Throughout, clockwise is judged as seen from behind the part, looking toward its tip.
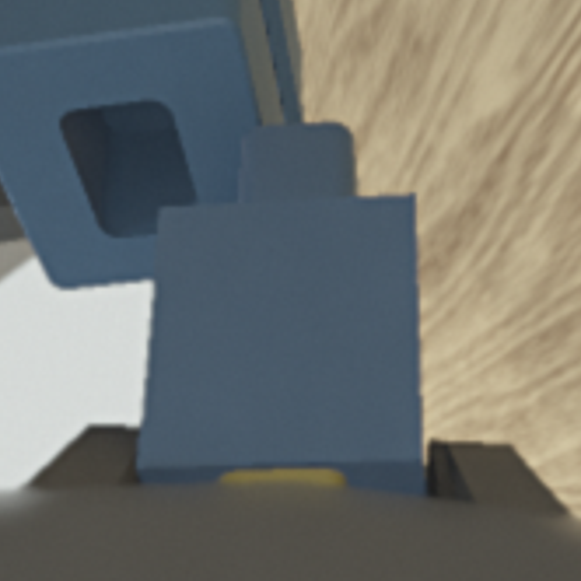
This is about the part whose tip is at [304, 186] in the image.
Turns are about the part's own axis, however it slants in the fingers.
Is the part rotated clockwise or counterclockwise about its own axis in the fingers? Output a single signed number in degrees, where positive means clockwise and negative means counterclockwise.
-7
